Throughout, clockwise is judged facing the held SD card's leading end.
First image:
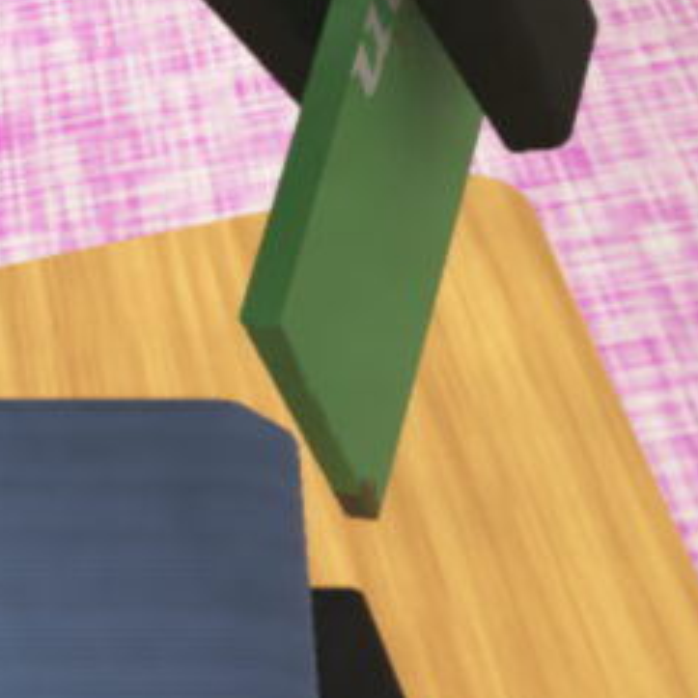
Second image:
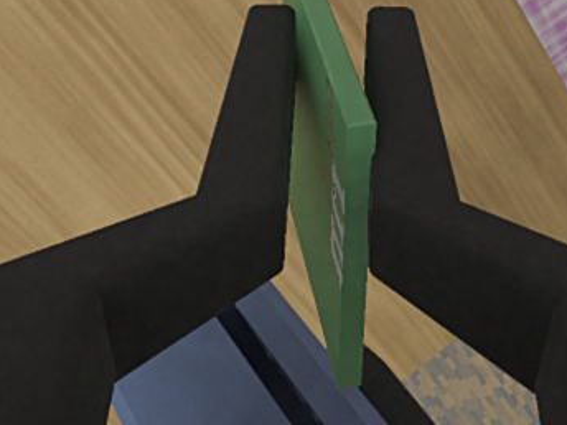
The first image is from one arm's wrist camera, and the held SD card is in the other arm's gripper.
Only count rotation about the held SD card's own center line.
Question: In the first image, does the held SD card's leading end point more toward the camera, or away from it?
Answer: Toward
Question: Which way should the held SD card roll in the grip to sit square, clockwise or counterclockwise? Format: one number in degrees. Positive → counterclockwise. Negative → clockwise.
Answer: +14
